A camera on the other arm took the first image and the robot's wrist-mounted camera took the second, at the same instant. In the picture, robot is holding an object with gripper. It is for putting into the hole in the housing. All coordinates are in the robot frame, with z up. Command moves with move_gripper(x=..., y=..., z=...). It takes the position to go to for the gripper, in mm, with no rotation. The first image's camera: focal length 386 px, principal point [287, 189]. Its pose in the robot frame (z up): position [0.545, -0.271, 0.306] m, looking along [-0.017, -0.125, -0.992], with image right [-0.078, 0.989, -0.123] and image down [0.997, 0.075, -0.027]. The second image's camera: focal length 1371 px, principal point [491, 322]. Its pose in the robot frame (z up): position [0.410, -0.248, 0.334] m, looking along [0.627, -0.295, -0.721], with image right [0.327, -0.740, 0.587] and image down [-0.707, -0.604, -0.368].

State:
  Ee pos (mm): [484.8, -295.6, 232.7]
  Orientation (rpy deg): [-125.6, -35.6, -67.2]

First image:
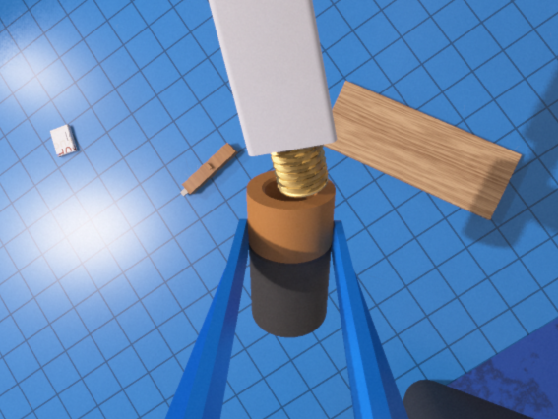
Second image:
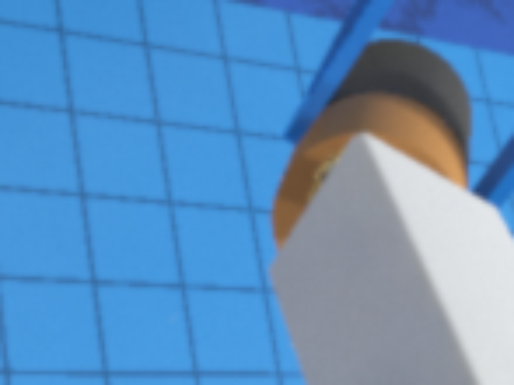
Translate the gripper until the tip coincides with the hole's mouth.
move_gripper(x=486.3, y=-300.1, z=226.4)
